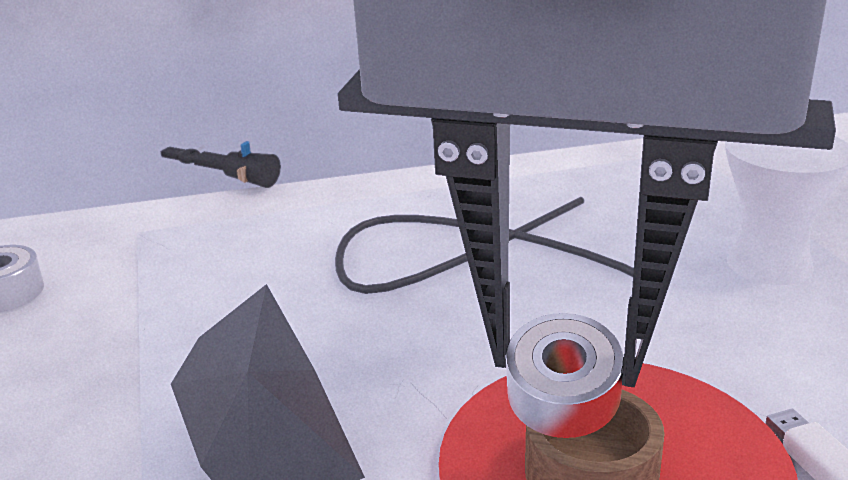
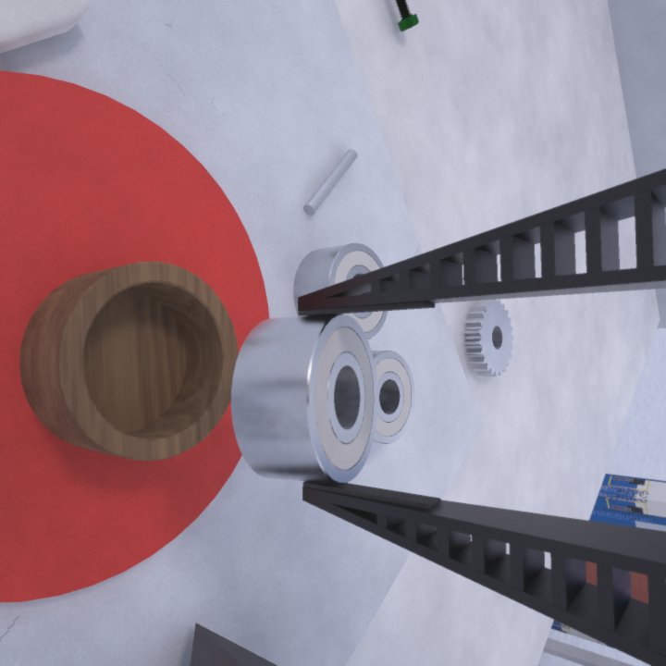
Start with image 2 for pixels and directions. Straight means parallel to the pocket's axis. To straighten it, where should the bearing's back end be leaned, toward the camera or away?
It should be leaned toward the camera.
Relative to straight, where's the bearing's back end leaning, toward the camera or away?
It's leaning away from the camera.
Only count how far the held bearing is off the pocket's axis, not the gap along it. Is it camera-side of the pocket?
No.
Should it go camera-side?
Yes.
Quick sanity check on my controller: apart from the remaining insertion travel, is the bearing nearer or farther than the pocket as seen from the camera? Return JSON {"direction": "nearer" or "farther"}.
{"direction": "farther"}
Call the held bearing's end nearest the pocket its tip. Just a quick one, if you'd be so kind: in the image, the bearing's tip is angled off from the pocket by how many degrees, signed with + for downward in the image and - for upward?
+2.3°
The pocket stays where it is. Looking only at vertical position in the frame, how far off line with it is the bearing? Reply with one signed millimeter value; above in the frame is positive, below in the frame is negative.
-7.5 mm
